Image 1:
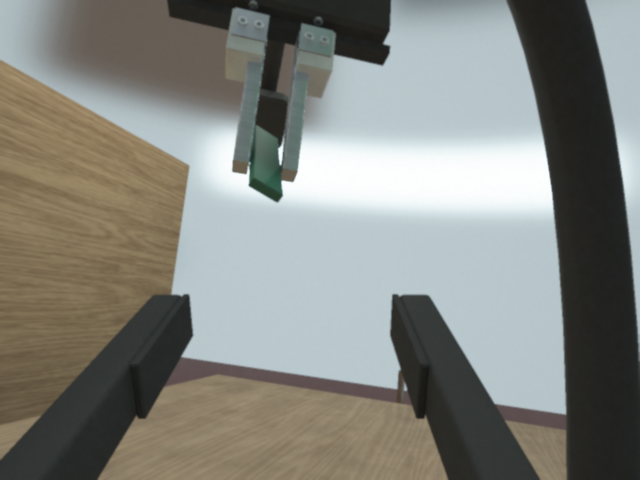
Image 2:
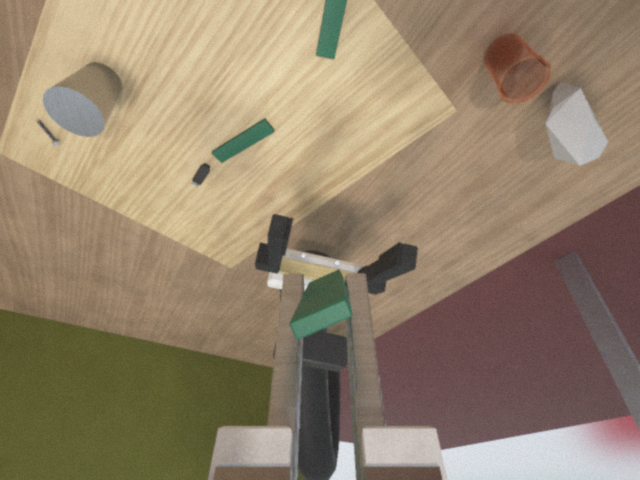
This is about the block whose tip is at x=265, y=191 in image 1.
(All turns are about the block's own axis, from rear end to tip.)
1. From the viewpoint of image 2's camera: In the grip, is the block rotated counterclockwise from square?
Yes

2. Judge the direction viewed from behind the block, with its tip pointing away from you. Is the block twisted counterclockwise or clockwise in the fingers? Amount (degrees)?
Counterclockwise, 24°

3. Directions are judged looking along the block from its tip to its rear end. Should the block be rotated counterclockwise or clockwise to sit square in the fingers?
Counterclockwise
